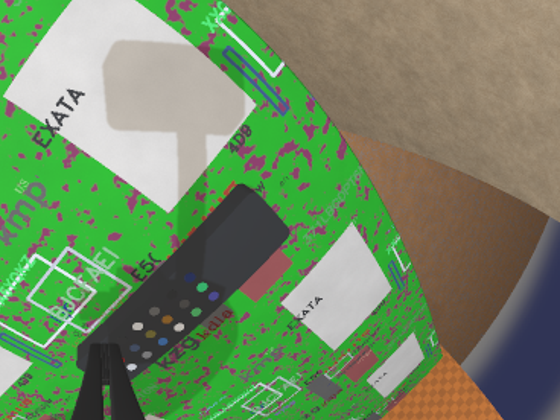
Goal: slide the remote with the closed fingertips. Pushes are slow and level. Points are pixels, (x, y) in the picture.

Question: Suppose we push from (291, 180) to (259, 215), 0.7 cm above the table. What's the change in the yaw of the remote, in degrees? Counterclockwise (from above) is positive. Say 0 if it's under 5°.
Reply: 0
